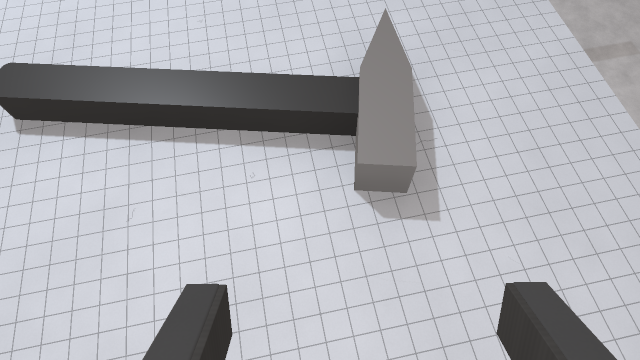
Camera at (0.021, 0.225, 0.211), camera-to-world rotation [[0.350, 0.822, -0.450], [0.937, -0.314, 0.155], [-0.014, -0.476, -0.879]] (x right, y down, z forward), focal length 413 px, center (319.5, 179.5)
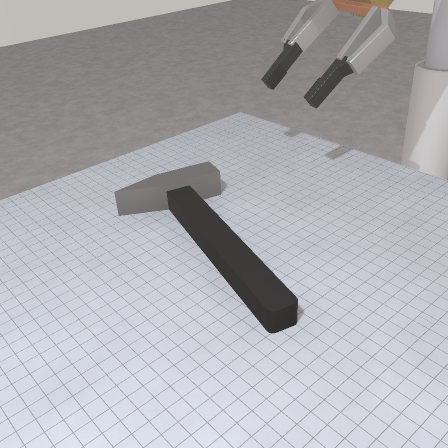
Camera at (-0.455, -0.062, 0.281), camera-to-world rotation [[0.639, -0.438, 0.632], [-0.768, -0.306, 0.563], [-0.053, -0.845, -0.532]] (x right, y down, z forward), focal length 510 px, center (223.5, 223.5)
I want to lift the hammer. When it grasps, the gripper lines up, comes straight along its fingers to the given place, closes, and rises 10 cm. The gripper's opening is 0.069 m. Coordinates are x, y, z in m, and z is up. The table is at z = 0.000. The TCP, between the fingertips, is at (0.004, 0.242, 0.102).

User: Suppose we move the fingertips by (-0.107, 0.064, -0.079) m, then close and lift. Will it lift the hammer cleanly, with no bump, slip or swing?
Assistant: Yes

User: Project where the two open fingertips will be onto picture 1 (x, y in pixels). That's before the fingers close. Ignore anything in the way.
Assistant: (321, 114) and (444, 113)

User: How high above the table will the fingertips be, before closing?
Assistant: 0.023 m
